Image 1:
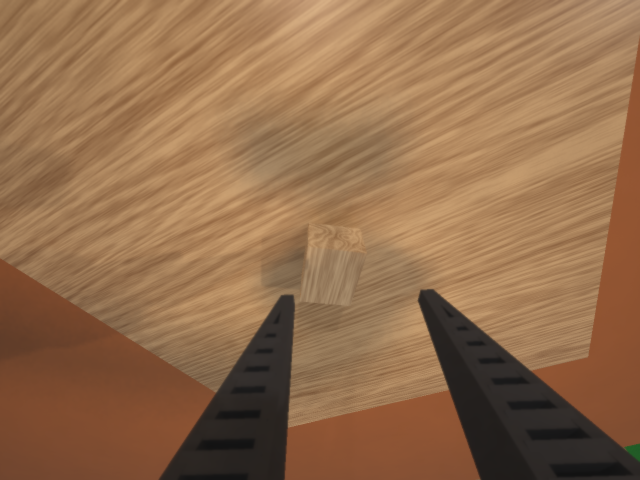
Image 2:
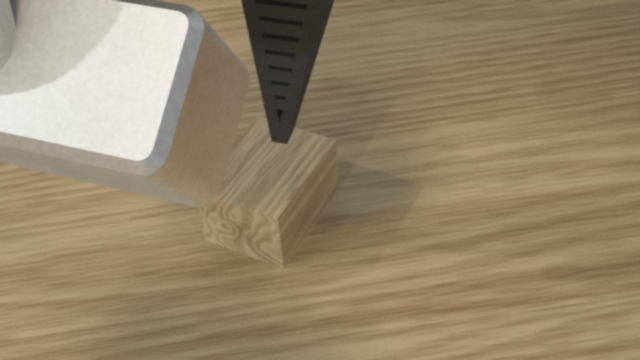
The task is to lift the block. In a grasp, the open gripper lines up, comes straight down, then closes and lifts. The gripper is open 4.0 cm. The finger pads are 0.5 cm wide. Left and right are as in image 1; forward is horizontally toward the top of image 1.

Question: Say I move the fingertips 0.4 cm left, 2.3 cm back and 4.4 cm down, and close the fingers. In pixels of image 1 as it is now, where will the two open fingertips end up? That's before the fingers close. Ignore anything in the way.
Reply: [295, 266] and [372, 263]

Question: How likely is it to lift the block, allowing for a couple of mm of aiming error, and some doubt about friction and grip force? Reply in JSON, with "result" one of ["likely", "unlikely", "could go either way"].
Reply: {"result": "likely"}
